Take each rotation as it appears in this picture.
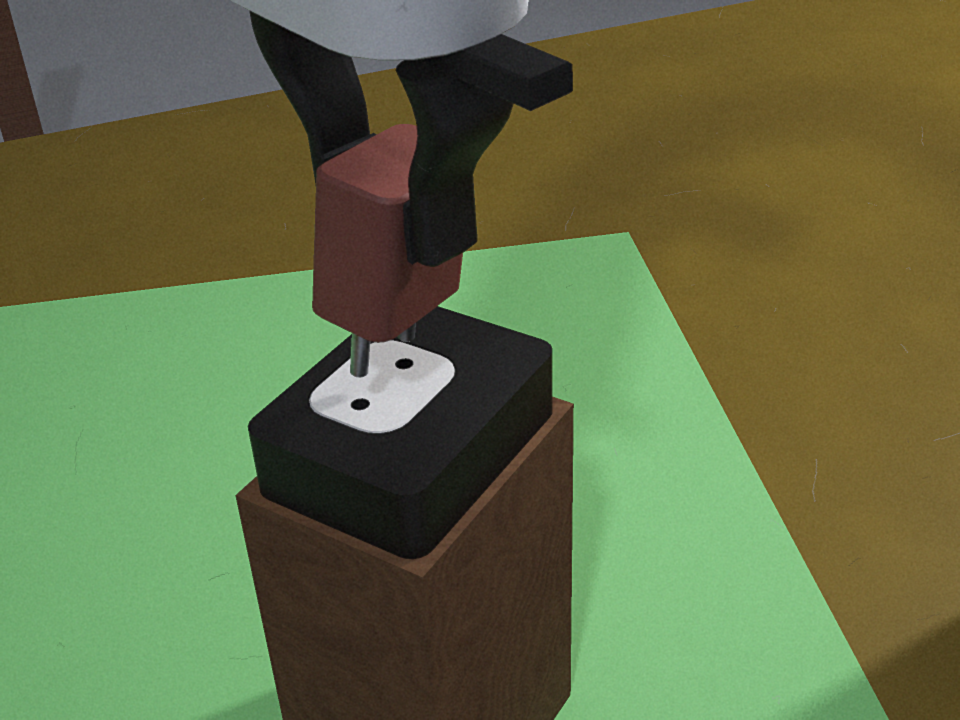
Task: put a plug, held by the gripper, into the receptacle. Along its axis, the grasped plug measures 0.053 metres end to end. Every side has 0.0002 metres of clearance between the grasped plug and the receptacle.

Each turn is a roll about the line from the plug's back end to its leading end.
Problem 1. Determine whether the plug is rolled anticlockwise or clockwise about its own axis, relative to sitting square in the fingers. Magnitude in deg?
17.1° anticlockwise
